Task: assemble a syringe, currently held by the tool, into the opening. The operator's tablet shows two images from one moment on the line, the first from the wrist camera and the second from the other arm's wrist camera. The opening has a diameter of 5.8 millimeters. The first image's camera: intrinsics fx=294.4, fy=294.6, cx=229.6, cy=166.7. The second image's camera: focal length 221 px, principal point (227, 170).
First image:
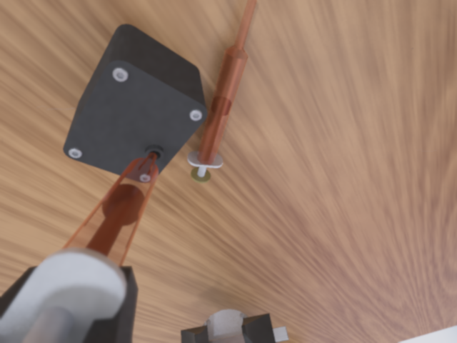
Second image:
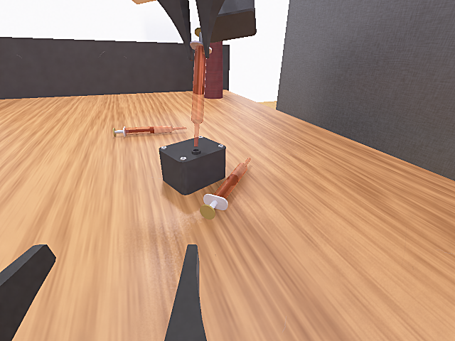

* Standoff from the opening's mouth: 3 mm
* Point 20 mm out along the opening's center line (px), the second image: (195, 130)
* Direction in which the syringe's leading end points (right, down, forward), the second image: [-0.05, 1.00, -0.02]
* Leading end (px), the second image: (195, 146)
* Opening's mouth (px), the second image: (196, 150)
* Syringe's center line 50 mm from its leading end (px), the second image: (198, 95)
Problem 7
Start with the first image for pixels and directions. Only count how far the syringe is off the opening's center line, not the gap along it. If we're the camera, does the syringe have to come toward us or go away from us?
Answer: away from us
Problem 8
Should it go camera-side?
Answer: No.
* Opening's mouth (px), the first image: (154, 155)
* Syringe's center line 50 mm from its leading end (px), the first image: (128, 197)
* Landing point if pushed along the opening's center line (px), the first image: (152, 152)
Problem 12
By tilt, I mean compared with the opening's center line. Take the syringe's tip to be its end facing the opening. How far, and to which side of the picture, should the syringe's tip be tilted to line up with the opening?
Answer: 7° to the left
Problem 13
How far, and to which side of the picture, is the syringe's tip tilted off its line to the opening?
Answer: 7° to the right
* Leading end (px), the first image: (152, 156)
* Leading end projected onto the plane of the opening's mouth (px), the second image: (196, 149)
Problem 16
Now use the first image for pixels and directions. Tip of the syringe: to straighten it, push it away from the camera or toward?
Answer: Toward
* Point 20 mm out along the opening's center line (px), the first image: (153, 187)
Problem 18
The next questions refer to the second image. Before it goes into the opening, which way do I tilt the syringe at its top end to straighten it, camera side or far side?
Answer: Camera side
